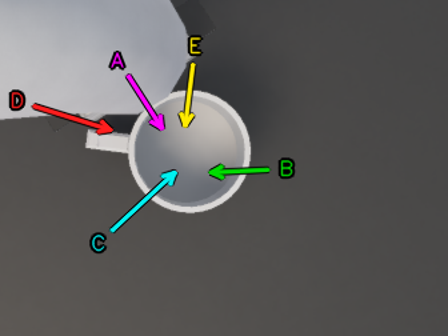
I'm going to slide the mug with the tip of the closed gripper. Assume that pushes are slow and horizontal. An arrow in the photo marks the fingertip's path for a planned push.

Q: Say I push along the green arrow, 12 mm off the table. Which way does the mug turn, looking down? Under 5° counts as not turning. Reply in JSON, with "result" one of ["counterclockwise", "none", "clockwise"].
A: {"result": "clockwise"}
